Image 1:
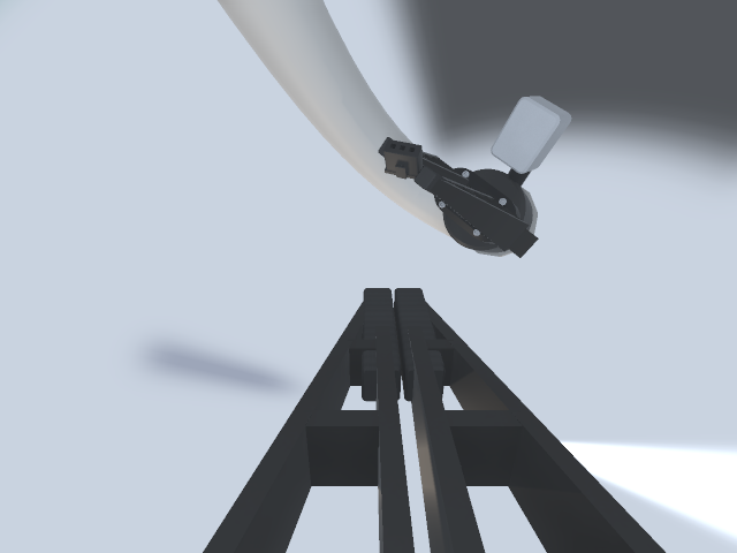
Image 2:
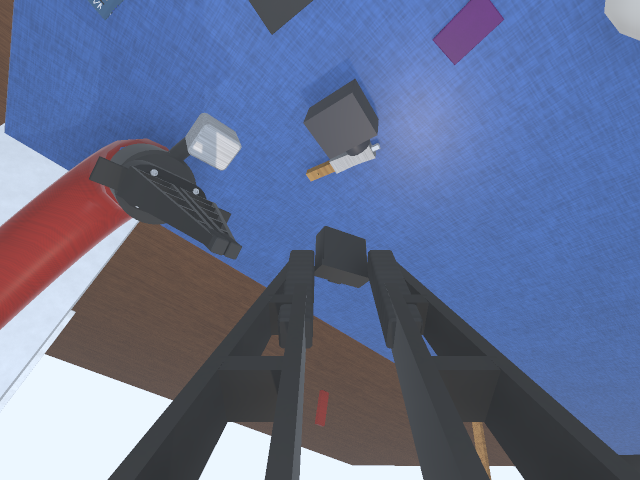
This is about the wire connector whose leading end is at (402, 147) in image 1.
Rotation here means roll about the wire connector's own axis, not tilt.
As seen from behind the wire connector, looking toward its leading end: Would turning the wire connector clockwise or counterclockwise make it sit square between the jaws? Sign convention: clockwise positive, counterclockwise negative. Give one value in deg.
-27
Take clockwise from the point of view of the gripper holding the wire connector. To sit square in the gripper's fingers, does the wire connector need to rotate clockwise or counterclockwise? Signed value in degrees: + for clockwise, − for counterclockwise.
-27
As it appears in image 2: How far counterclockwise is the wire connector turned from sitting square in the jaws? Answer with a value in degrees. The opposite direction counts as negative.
-27
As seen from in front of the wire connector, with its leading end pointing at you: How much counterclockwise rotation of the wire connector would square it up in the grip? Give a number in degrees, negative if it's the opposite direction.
-27
